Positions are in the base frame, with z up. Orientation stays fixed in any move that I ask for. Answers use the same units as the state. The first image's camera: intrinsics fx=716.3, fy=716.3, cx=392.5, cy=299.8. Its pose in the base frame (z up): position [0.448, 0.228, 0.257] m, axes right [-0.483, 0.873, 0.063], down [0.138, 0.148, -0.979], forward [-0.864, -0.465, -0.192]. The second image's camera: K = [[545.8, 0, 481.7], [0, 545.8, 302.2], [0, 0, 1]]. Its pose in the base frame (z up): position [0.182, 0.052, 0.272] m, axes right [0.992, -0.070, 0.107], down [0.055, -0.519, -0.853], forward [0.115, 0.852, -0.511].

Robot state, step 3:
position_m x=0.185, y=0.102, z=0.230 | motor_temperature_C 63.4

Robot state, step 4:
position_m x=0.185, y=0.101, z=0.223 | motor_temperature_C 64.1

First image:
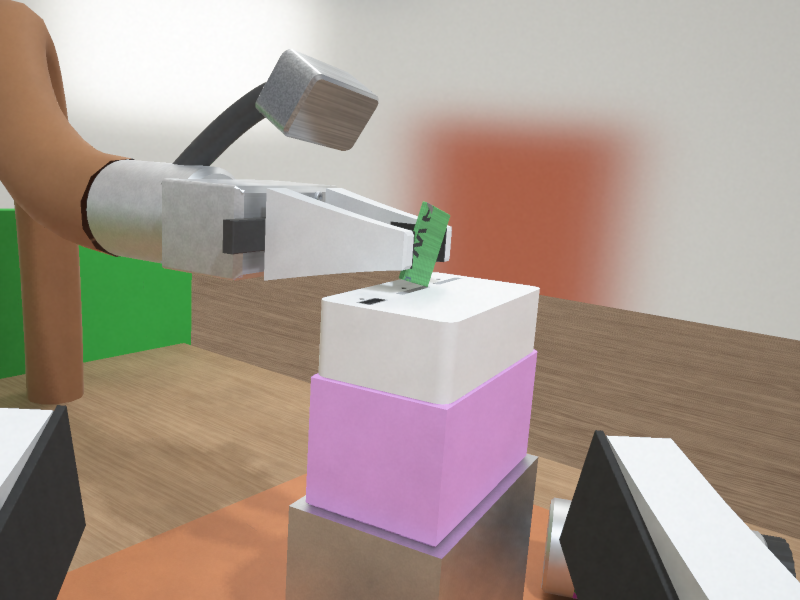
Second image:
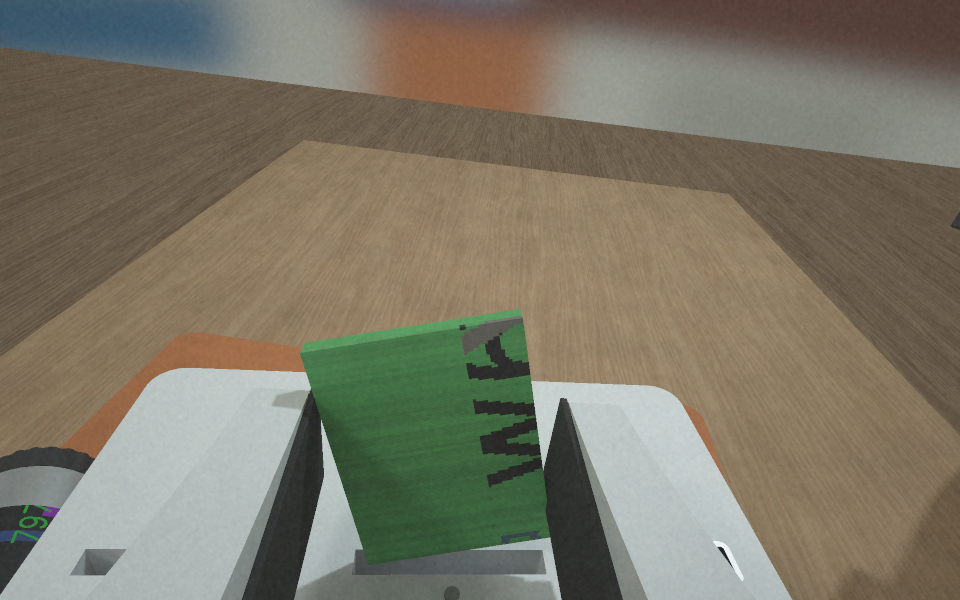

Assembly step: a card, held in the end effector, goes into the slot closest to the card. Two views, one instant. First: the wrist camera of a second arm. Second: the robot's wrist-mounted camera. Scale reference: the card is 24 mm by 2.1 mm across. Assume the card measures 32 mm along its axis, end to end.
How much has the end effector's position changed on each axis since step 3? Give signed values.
x=0.000, y=-0.001, z=-0.007
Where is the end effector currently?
x=0.185, y=0.101, z=0.223
